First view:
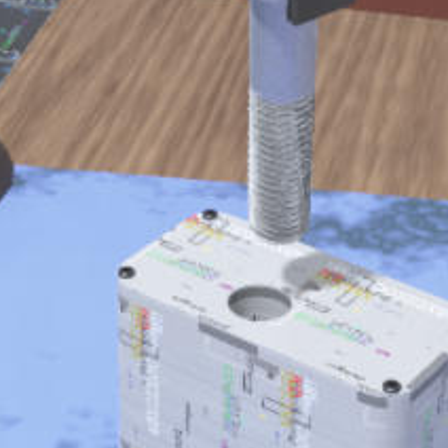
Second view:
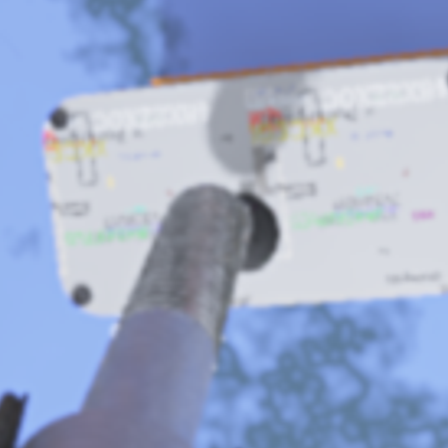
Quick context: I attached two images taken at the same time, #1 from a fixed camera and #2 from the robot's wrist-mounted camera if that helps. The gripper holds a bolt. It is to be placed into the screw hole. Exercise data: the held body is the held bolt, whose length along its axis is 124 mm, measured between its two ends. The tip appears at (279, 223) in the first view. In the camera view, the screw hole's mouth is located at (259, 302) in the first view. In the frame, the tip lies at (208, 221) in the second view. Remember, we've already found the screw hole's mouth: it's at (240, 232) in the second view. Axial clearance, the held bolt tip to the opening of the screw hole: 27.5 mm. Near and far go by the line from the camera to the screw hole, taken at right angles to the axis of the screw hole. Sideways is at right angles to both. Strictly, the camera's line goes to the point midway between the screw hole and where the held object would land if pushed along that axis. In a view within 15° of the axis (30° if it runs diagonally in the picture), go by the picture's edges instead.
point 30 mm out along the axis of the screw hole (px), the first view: (262, 223)
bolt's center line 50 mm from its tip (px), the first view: (281, 112)
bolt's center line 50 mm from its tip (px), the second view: (173, 322)
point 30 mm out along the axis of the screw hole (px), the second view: (200, 253)
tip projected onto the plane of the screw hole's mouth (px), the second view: (244, 204)
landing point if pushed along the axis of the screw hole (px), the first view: (276, 294)
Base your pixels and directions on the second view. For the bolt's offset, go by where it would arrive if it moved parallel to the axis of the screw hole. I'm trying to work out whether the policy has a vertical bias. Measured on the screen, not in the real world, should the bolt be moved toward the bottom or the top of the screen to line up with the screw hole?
Bottom
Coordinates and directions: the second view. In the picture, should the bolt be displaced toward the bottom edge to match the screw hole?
Yes
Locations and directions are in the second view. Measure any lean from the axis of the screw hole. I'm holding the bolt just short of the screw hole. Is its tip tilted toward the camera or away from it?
Away from the camera.
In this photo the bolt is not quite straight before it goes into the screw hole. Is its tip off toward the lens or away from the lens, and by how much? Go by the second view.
Away from the lens, 3°
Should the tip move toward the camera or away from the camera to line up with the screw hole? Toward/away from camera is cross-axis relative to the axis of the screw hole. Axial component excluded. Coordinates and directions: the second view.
away
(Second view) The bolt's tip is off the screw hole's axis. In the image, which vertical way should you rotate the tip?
Down
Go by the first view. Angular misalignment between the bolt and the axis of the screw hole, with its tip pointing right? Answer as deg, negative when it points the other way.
1
